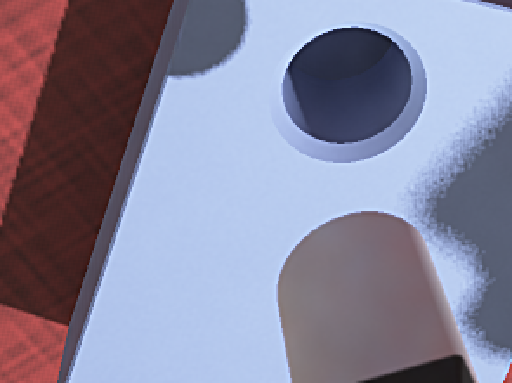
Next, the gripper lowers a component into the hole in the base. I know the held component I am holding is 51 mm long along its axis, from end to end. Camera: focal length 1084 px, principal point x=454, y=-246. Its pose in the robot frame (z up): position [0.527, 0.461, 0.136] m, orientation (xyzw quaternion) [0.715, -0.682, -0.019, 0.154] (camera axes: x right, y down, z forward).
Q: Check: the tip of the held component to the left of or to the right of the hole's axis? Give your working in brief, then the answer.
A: Leading end at x=354, y=277, hole at x=348, y=93
Gap along the axis ≈ 30.5 mm
Pushed straight in, it lands at x=329, y=95
Its miss has a component of 19.4 px to the left
Scale that way ≈ 8.55 px/mm
Offset = 19.4 / 8.55 = 2.3 mm
Answer: left
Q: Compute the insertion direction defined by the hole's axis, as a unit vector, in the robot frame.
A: [0.00, 0.00, -1.00]
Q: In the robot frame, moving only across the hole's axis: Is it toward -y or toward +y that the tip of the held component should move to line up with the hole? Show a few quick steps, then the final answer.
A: Move to the right ≈ 2.3 mm, along [0.18, -0.98, 0.00]
Move further from the camera ≈ 0.2 mm, along [-0.98, -0.18, 0.00]
y: 2.3 × -0.98 + 0.2 × -0.18 = -2.3 mm
Answer: -y
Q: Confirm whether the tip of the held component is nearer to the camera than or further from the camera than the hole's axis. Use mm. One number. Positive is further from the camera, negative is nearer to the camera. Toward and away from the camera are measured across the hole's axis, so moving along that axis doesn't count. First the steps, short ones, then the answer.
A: Leading end at x=354, y=277, hole at x=348, y=93
Gap along the axis ≈ 30.5 mm
Pushed straight in, it lands at x=329, y=95
Its miss has a component of 1.9 px nearer to the camera
Scale that way ≈ 7.45 px/mm
Offset = 1.9 / 7.45 = 0.3 mm
Answer: -0.3
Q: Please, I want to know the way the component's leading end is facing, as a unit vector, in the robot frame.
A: [-0.01, 0.09, -1.00]
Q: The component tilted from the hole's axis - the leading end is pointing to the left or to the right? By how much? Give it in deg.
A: left, 5°
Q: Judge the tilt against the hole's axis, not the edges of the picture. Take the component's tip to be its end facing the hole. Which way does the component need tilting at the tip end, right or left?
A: Right
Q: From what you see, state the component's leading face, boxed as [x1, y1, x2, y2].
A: [276, 208, 429, 343]
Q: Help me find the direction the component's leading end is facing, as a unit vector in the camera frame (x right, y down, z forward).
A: [-0.27, -0.24, 0.93]
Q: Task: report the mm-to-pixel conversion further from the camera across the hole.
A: 7.4
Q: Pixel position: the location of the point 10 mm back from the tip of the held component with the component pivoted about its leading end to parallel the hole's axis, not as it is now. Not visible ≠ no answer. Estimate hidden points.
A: x=366, y=362
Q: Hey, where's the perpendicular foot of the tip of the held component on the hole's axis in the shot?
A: x=379, y=274
